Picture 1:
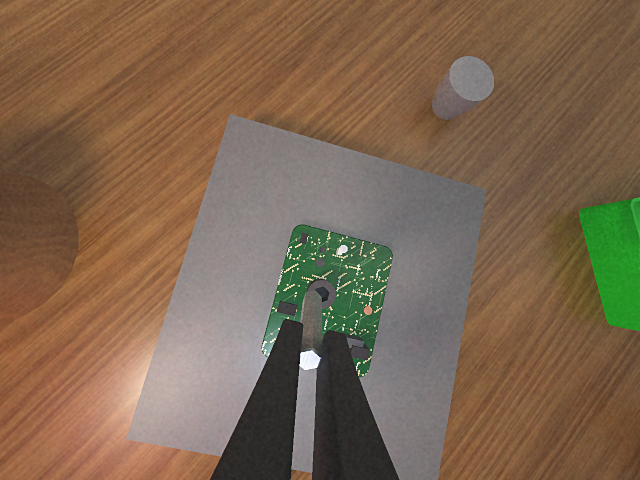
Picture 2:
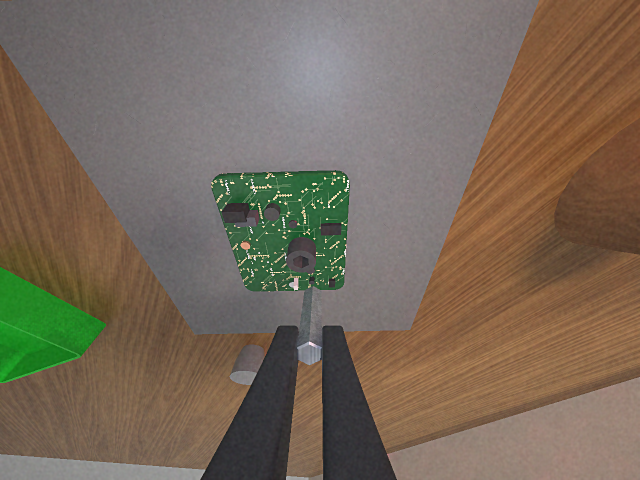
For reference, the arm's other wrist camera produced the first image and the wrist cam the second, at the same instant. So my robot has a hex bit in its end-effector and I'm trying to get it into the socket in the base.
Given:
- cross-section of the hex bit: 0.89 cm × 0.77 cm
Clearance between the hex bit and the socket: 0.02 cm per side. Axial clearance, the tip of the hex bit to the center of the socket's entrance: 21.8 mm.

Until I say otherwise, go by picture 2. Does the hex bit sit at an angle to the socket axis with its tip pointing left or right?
Right
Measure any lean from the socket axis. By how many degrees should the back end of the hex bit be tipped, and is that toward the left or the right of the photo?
2°, toward the right.
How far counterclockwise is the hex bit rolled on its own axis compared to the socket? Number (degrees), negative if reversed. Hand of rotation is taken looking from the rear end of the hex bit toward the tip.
-2
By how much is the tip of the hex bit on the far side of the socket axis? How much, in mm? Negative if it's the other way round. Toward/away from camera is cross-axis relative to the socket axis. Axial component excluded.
-0.8
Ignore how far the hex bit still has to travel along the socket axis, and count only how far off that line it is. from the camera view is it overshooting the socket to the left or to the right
to the right
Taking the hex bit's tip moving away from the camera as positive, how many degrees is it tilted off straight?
22°
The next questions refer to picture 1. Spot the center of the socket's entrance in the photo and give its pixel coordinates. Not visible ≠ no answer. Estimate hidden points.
[321, 294]
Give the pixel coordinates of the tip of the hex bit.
[312, 298]
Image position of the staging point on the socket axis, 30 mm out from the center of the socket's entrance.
[329, 304]
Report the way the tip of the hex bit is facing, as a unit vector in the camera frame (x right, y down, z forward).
[0.00, -0.27, 0.96]
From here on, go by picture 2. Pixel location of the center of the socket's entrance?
[301, 262]
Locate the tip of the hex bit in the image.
[312, 294]
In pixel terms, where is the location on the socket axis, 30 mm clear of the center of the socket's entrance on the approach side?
[296, 309]
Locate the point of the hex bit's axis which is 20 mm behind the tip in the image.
[311, 320]
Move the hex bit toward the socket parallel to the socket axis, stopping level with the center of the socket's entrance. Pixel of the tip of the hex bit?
[313, 261]
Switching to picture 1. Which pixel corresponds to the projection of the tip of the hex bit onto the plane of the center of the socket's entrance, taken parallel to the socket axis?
[309, 291]
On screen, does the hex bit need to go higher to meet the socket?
No
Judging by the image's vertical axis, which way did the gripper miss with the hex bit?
Up
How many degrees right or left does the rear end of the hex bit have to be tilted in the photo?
5° right.
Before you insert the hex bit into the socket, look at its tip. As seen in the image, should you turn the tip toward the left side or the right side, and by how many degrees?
The left side, 5 degrees
